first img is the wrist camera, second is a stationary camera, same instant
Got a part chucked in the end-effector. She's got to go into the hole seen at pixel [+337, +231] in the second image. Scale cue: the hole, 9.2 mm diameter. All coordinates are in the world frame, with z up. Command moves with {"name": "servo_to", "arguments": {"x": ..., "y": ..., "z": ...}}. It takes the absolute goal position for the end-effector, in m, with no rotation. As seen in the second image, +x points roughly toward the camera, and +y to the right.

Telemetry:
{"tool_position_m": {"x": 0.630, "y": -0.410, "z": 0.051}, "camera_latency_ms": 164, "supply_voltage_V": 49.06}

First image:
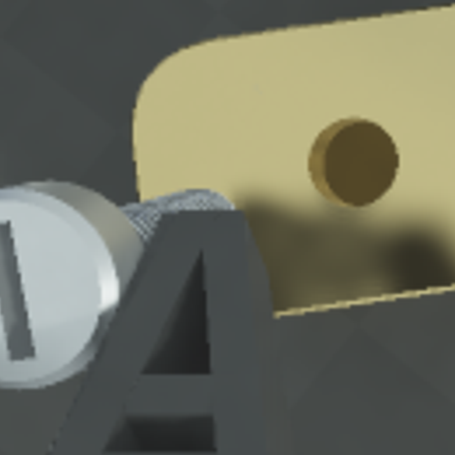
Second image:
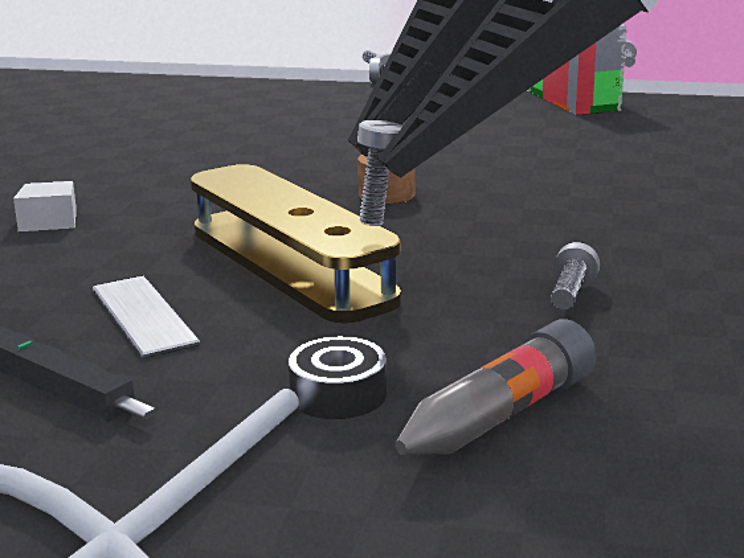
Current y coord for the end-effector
-0.410
